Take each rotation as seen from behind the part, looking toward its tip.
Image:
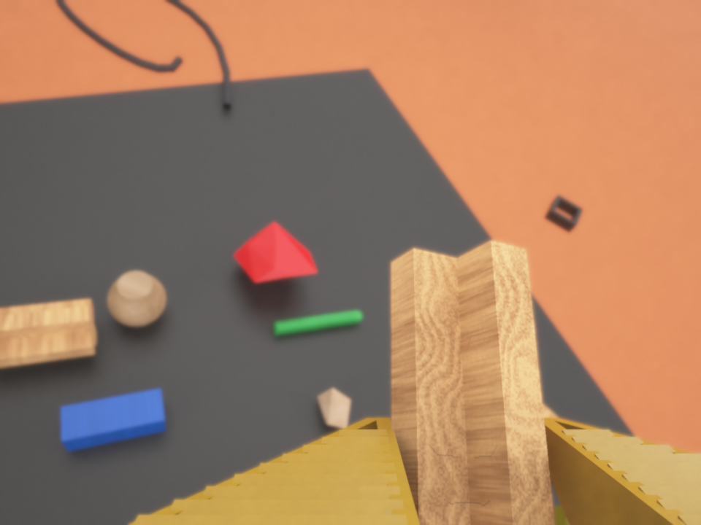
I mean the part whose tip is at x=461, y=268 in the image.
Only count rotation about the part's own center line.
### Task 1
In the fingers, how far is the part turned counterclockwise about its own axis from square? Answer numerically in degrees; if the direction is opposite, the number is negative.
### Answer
-26
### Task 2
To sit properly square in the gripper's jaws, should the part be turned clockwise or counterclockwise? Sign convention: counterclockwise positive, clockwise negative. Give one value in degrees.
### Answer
+26
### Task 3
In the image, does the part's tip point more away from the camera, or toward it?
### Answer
Away
